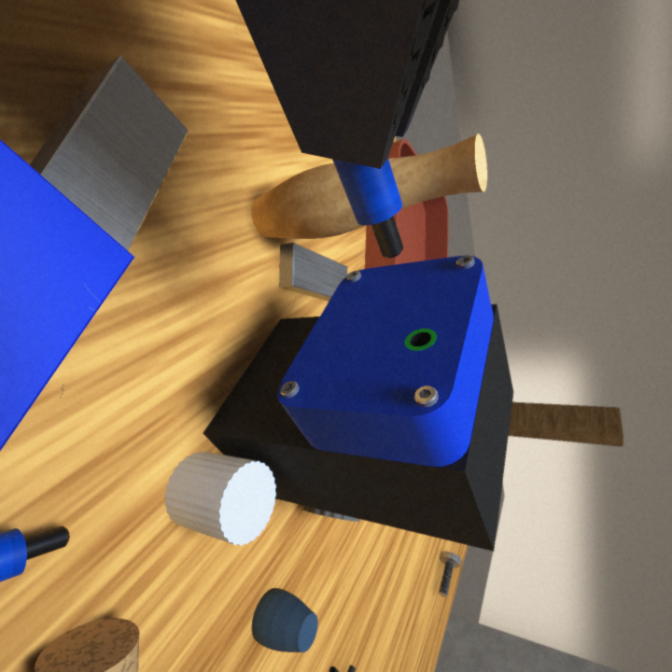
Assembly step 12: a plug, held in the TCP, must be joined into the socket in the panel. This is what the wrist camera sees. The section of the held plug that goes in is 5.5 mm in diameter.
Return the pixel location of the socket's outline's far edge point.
(418, 332)
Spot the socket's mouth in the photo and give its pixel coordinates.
(420, 339)
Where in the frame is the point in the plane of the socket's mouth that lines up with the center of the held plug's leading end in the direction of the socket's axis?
(420, 331)
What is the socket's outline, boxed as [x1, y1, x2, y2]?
[409, 332, 431, 346]
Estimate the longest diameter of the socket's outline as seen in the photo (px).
22 px
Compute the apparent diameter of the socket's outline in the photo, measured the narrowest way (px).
14 px
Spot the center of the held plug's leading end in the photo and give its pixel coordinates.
(393, 253)
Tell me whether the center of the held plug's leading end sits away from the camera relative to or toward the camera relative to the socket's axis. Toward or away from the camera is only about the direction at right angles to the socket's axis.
Away
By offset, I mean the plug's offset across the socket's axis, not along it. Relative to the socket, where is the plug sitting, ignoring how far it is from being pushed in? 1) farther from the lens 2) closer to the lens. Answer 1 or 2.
1
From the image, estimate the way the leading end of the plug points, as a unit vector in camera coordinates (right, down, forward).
[0.39, 0.72, 0.58]
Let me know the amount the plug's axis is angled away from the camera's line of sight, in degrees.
62°
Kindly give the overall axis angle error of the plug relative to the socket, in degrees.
0°
